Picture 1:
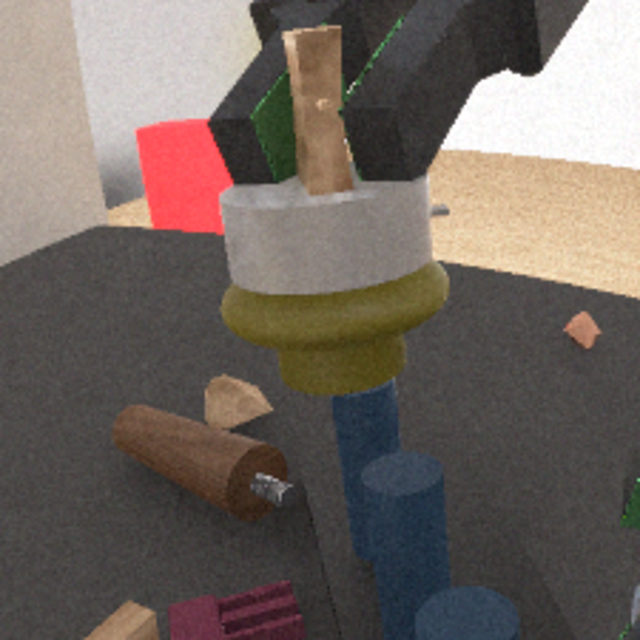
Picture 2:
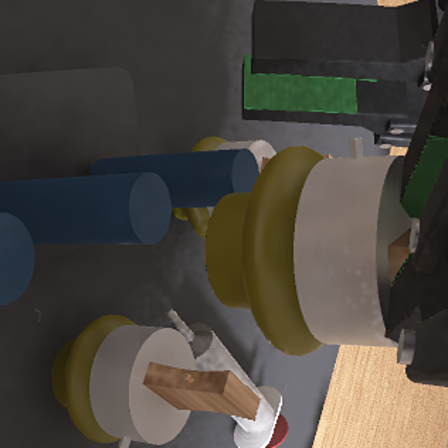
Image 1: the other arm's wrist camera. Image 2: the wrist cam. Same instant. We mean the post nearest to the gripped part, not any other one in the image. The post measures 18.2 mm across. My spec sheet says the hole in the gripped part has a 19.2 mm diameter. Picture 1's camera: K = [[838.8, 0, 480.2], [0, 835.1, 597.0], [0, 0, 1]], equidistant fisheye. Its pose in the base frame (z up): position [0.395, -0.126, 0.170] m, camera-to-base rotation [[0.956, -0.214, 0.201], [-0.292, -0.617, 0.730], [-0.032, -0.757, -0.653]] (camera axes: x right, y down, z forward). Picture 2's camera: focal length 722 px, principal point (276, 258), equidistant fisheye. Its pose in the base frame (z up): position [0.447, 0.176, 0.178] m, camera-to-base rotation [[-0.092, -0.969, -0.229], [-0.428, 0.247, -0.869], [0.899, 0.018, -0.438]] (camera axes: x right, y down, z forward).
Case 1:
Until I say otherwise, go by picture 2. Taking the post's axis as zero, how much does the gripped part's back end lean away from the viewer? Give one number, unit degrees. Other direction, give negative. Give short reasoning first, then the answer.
If it were straight, the gripped part would be seen about 61° from end-on
It's seen about 61° from end-on
Its back end leans 61 - 61 = 0°
So: 0

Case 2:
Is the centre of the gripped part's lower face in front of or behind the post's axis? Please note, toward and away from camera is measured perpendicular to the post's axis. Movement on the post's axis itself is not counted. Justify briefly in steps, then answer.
Picture 2: leading end at (234, 250), post at (151, 208)
Picture 1: leading end at (343, 367), post at (401, 472)
Let g be the gap along the axis, d the offset away from picture 2's camera, and s the offset downward in picture 2
s ≈ 10.2 mm
In picture 2 it looks 18.8 mm out along the axis: 0.81 g + 0.59 d - 0.02 s = 18.8
In picture 1 it looks 23.5 mm out along the axis: 0.85 g - 0.53 d + 0.02 s = 23.5
Solving: g = 25.6 mm, d = -2.9 mm
So: in front

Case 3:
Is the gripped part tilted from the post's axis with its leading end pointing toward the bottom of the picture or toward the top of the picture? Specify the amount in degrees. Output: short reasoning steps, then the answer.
Leading end at (234, 250)
30 mm back along its center line: (358, 251)
If it were straight, that would be at (357, 252)
The difference has a component of 1.1 px toward the top of the picture
At about 4.71 px/mm, that's 1.1 / 4.71 = 0.2 mm
Its back end leans asin(0.2 / 30) = 0° that way
So: 0°
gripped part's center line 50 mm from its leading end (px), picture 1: (318, 133)
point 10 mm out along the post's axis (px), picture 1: (398, 433)
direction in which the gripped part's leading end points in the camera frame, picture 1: [0.02, 0.76, 0.65]
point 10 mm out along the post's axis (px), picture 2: (184, 207)
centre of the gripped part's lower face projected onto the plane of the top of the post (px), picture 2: (144, 249)
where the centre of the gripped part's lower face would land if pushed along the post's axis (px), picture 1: (356, 469)

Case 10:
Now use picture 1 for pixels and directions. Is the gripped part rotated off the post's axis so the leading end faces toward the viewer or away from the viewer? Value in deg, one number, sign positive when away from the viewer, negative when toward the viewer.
0

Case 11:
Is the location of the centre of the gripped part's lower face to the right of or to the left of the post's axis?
left

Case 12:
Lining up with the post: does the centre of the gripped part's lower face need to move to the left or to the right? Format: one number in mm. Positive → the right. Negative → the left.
+9.9
